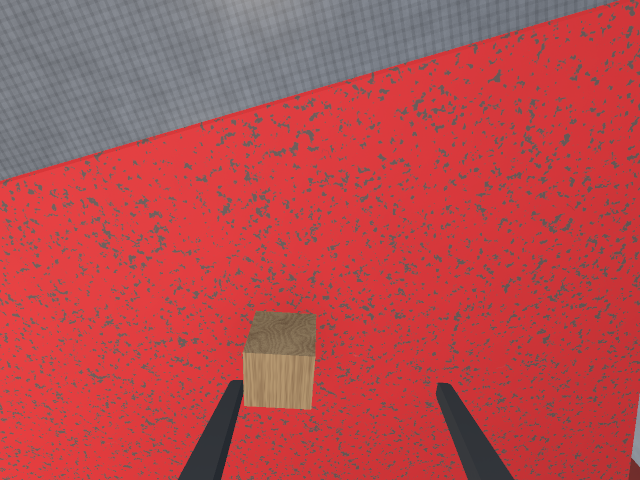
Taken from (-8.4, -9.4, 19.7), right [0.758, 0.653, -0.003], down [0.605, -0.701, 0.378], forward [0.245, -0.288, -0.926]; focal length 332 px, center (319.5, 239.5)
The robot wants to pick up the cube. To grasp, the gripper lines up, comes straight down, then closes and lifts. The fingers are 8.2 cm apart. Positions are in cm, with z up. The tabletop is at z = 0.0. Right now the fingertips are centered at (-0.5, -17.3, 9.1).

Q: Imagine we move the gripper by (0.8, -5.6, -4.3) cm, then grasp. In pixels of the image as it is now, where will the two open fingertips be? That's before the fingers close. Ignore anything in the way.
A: (214, 389) and (352, 391)

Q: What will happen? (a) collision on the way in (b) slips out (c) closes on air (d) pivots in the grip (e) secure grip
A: c

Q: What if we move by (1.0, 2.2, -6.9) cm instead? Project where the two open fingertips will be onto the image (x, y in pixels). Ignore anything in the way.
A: (303, 283) and (438, 285)

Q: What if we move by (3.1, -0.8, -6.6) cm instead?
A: (298, 335) and (426, 337)

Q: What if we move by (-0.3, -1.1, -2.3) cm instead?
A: (235, 359) and (400, 361)
